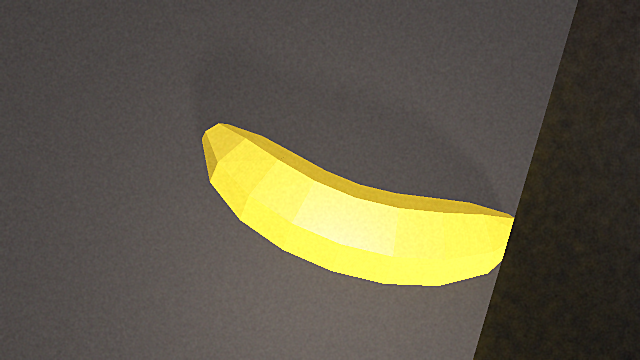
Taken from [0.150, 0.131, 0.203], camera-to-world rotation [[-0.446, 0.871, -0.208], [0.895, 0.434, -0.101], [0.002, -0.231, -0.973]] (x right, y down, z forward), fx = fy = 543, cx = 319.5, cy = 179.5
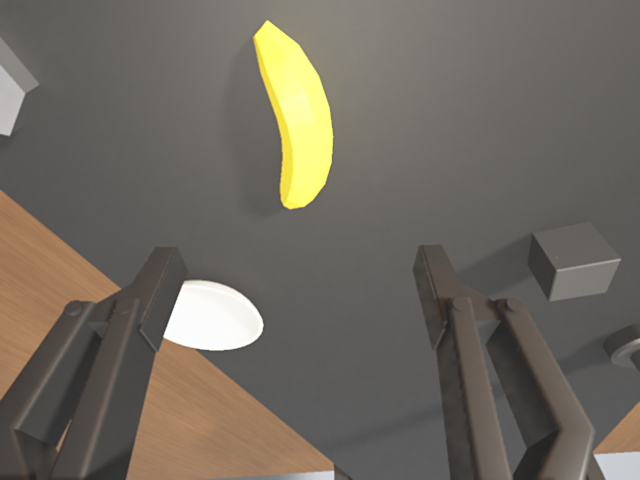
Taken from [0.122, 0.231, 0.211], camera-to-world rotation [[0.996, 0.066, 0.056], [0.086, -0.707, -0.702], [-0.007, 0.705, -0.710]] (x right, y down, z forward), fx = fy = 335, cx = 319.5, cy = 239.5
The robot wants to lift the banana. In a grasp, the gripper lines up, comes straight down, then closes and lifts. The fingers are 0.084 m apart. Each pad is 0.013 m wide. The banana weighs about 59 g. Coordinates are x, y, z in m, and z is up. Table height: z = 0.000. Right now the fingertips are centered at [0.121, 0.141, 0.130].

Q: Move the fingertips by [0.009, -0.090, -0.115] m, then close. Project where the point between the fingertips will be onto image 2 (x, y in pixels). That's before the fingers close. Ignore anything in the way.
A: [312, 227]

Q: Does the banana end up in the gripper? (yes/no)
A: no

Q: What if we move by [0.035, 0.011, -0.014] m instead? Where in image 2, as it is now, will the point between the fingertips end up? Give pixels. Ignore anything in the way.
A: [394, 215]

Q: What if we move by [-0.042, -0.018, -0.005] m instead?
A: [192, 273]

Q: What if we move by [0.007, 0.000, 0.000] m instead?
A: [317, 259]

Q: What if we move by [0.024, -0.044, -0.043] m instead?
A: [342, 257]
